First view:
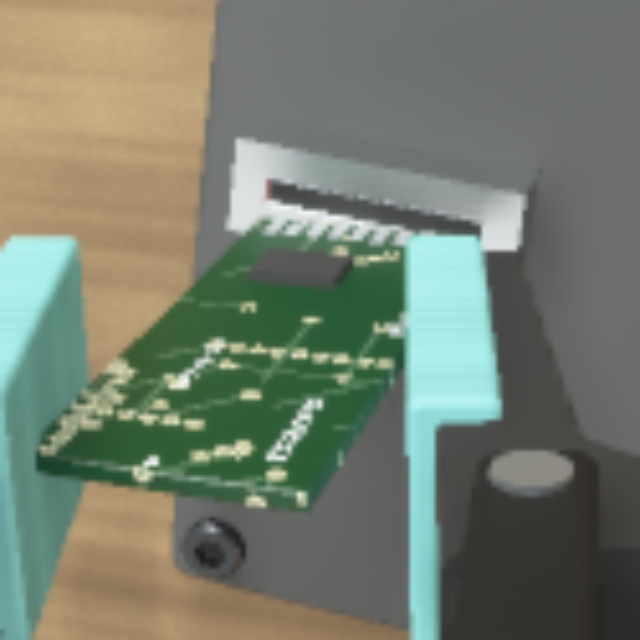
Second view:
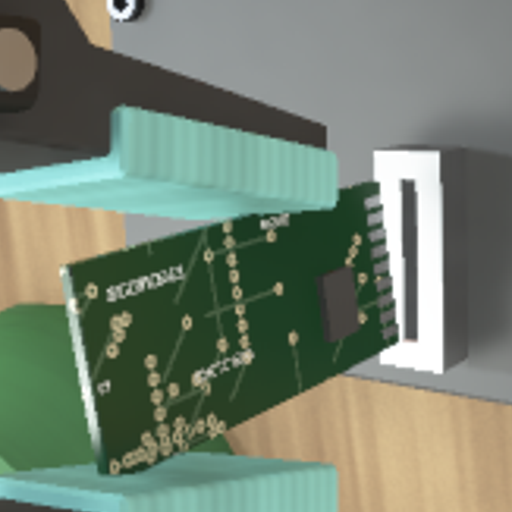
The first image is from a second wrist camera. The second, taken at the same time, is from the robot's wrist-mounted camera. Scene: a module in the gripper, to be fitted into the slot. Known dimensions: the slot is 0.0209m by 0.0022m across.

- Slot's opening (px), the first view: (372, 213)
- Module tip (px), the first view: (367, 234)
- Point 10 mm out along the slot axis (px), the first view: (343, 248)
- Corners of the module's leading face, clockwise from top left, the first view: (261, 217), (476, 235), (476, 252), (262, 233)
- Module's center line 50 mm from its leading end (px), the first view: (165, 477)
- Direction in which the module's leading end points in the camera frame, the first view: [0.25, -0.16, 0.96]
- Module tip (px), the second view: (385, 262)
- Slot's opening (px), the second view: (409, 261)
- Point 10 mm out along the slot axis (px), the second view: (367, 278)
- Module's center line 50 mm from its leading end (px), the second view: (91, 376)
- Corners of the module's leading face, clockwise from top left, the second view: (369, 181), (380, 180), (401, 342), (390, 342)
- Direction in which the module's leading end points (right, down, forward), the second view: [0.60, -0.25, 0.76]
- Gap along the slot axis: 0.006 m
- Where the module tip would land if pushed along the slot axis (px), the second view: (408, 253)
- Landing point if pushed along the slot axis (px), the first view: (383, 215)
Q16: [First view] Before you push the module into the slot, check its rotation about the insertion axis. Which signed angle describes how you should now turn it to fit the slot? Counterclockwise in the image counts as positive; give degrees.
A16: -7.0°
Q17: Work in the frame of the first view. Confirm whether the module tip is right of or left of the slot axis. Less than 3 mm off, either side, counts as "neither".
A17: neither
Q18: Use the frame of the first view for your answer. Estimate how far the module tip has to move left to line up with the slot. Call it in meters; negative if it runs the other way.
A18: 0.001
